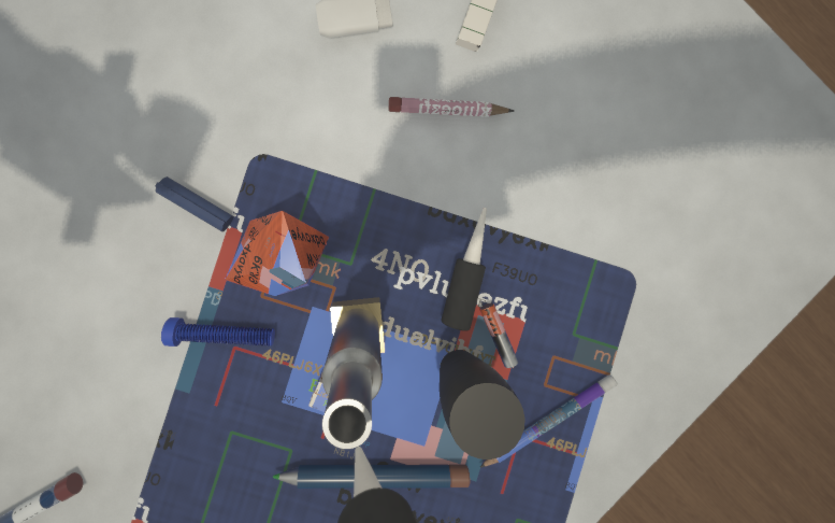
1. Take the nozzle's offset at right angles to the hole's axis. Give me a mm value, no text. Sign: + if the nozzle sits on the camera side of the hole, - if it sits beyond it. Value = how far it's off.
-2.1
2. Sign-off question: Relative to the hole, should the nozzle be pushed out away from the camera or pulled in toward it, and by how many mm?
In toward the camera, 2.1 mm
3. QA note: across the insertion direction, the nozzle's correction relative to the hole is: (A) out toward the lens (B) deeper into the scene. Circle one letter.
A
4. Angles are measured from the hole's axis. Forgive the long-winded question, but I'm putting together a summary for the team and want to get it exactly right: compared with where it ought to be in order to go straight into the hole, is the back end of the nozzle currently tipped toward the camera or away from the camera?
Toward
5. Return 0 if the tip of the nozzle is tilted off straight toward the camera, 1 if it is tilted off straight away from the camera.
1
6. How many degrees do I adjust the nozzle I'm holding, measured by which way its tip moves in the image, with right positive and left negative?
8°
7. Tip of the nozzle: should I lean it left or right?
Right.
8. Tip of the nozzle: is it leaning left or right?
Left.
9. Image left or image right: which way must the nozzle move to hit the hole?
Image left
